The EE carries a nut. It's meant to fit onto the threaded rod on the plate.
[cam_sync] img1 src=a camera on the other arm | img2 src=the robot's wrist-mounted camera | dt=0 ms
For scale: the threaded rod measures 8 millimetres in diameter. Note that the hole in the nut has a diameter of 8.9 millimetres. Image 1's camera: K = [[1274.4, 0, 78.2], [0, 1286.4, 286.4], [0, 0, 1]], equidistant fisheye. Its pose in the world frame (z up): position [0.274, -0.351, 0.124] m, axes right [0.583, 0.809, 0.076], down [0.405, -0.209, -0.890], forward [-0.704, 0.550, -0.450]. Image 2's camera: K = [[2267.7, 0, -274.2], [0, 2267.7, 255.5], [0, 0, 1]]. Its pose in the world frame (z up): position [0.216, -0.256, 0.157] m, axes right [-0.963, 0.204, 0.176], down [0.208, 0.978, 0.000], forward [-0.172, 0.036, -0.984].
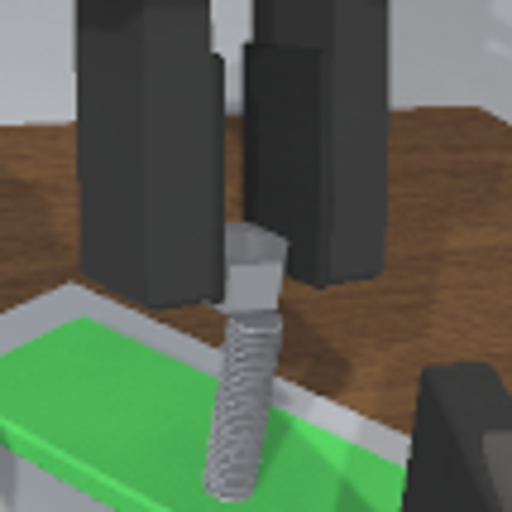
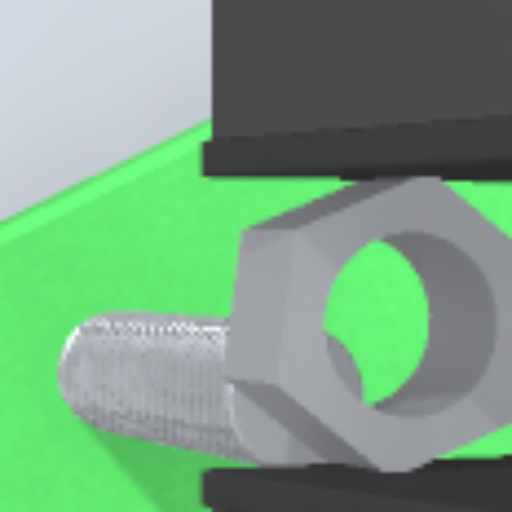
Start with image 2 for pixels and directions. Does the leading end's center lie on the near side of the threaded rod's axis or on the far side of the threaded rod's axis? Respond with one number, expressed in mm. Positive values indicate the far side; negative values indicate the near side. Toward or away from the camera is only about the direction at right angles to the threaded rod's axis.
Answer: 0.3

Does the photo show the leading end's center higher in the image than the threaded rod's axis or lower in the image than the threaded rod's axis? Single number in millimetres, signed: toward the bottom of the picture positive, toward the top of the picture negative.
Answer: -4.2

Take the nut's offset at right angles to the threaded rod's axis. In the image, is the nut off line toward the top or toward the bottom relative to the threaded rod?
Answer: Toward the top
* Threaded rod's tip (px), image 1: (256,317)
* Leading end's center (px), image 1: (231,289)
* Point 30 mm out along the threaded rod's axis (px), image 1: (287,105)
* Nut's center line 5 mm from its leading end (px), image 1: (236,255)
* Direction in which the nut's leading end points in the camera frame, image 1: [-0.08, 0.89, 0.45]
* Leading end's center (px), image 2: (347,320)
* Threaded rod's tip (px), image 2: (297,397)
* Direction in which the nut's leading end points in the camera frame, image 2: [-0.18, 0.00, 0.98]
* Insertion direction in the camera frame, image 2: [-0.18, 0.00, 0.98]
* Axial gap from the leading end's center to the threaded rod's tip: 4.4 mm
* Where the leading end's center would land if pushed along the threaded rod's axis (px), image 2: (310,318)
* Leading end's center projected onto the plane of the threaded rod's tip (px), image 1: (227,319)
